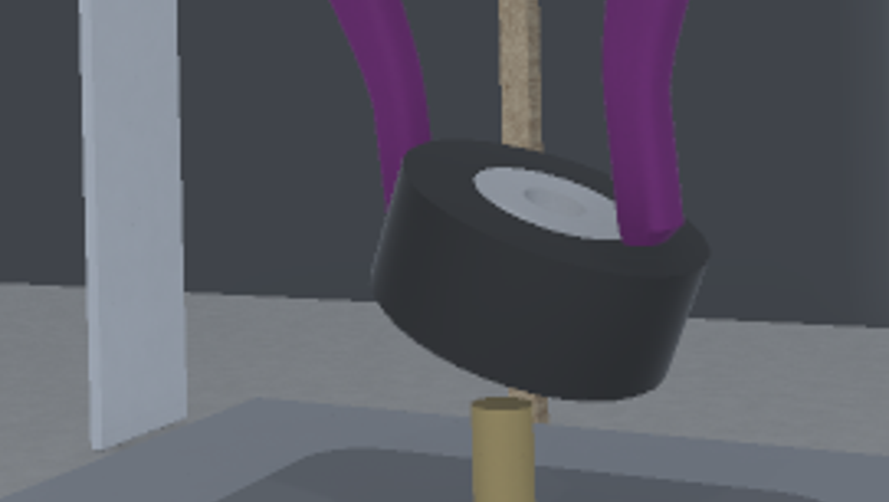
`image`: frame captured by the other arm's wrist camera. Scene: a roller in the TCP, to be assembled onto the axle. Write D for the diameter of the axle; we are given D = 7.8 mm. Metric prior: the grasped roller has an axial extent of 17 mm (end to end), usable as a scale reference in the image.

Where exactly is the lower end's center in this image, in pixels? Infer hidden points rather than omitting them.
x=516, y=321

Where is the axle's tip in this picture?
x=501, y=403

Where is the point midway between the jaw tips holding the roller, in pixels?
x=523, y=233

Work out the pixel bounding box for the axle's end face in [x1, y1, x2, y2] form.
[471, 396, 533, 410]

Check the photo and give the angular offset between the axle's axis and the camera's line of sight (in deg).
77

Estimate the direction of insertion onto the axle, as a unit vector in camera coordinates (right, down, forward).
[0.03, 1.00, 0.01]

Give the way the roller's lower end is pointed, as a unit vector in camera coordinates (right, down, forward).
[-0.24, 0.92, 0.29]

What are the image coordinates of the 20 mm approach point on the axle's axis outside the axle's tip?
x=498, y=245

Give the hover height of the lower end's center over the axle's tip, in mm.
9.6

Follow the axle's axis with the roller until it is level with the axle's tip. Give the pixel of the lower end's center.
x=518, y=395

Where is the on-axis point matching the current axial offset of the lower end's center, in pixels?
x=500, y=327

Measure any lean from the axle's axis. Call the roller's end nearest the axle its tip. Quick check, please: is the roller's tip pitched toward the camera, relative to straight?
No

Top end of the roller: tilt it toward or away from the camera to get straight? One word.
away

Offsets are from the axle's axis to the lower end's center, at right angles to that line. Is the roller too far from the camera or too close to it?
Too far from the camera, by 5.0 mm.

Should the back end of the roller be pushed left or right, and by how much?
Left, 17°

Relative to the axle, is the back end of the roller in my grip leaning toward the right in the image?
Yes

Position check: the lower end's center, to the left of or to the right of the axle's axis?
right

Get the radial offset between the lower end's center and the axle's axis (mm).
5.4
